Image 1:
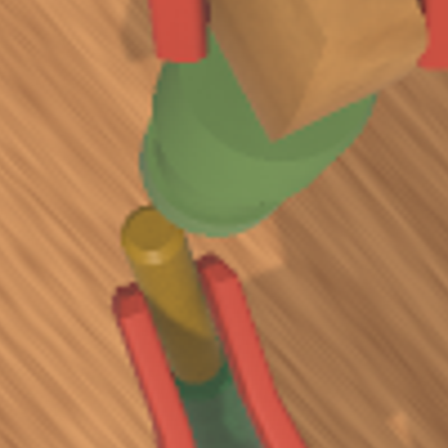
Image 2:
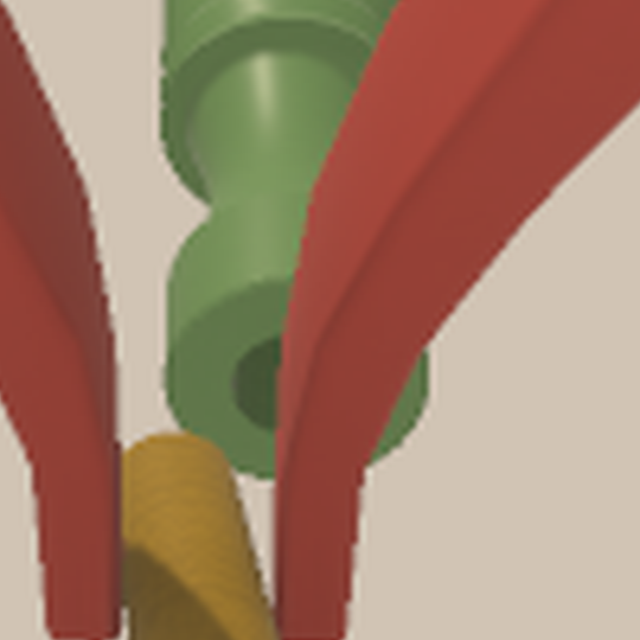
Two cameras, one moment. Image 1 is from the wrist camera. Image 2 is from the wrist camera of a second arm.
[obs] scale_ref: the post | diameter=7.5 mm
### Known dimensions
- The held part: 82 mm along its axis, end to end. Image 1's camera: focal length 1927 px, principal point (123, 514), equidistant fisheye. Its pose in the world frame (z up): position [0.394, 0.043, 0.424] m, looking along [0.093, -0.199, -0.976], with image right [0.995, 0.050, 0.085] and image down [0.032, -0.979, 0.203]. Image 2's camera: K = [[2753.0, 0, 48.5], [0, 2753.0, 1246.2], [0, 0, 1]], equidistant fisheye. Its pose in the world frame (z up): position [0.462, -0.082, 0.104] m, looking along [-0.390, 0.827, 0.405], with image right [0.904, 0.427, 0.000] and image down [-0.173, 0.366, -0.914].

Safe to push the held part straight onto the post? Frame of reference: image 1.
No. Swing the held part's tail end 7 deg left and 17 deg away from the camera, pivoting on its leading end. Shift the held part 9 mm left. Then push it straight on.
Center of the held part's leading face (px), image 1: (214, 162)
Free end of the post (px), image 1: (150, 230)
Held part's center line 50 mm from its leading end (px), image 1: (276, 65)
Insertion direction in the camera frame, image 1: [0.14, 0.22, 0.97]
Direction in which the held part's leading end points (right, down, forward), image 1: [-0.06, -0.02, 1.00]
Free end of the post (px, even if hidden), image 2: (170, 484)
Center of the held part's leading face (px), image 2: (297, 385)
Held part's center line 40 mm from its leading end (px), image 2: (284, 54)
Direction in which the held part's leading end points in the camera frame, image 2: [-0.04, 0.83, -0.56]
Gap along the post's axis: 13 mm
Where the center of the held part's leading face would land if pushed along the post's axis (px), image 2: (325, 466)
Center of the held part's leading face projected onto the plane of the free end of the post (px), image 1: (225, 208)

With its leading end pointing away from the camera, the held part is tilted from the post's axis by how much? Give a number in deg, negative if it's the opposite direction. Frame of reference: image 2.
15

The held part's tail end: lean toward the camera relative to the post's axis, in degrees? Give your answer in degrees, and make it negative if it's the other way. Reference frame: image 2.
15
